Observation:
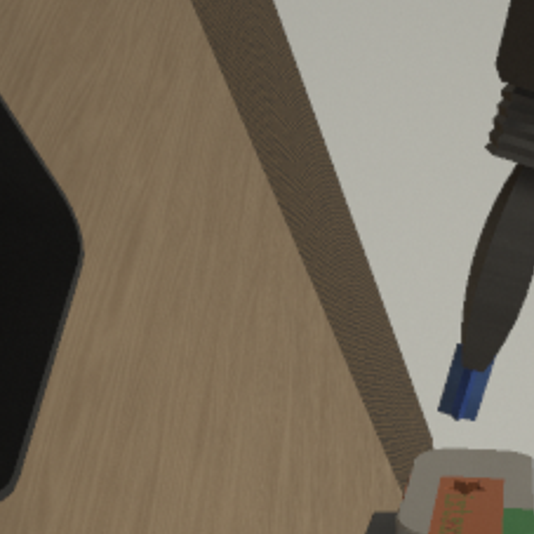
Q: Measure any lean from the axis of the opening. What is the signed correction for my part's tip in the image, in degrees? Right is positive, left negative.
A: 15°
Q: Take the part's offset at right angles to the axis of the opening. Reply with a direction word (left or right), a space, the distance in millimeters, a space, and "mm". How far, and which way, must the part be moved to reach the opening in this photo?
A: right 2 mm
